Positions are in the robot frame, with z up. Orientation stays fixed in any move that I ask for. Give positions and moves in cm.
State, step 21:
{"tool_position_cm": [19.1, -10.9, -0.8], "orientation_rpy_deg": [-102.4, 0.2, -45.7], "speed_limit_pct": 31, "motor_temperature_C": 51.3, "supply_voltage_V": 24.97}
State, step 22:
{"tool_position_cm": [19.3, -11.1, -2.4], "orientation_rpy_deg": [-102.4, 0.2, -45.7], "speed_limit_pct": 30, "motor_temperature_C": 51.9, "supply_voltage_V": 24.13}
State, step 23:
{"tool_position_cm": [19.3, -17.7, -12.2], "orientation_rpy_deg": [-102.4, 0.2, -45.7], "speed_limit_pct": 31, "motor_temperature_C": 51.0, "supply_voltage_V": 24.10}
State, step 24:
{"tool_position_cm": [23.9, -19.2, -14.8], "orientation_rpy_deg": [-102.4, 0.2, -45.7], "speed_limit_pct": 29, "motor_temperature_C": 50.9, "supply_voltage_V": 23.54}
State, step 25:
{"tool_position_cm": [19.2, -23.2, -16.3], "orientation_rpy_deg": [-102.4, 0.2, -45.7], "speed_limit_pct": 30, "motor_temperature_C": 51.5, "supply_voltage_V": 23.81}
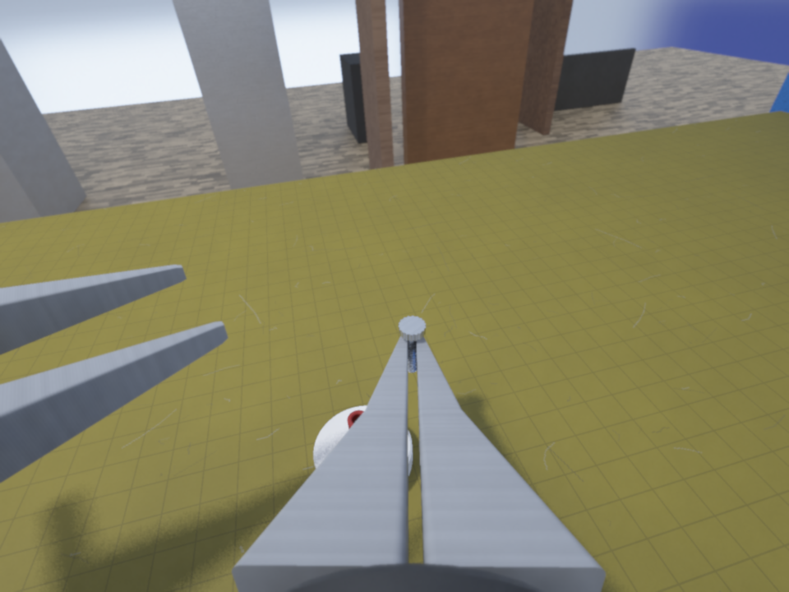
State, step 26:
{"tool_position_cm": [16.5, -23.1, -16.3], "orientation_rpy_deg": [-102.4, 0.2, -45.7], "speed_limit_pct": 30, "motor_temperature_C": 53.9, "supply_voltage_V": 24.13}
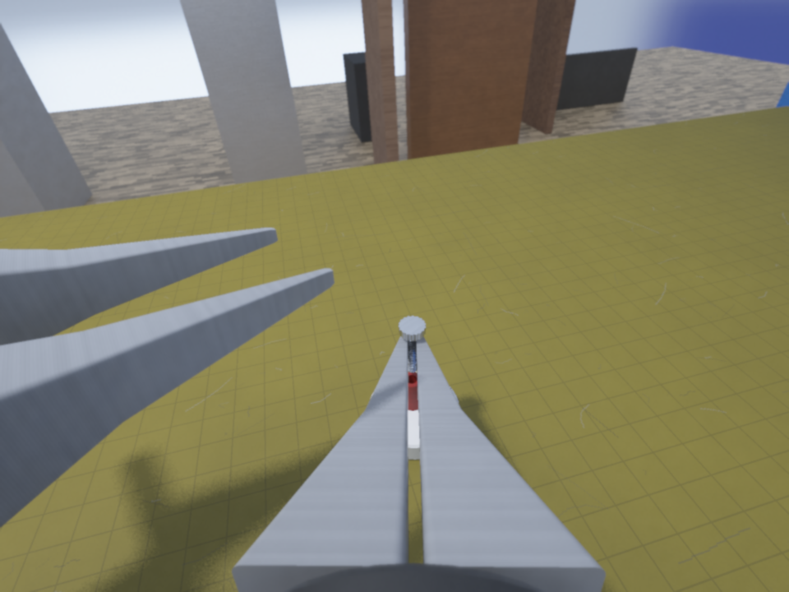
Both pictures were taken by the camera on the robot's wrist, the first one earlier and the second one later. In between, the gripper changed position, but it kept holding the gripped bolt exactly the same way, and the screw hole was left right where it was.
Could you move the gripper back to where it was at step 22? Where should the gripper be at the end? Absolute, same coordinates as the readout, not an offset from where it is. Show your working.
Now at [16.5, -23.1, -16.3]
Move by [2.8, 12.0, 13.9]
x: 16.5 + 2.8 = 19.3
y: -23.1 + 12.0 = -11.1
z: -16.3 + 13.9 = -2.4
Answer: [19.3, -11.1, -2.4]
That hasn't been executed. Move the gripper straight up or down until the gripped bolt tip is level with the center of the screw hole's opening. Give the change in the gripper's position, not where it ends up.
[0.0, 0.0, -0.3]
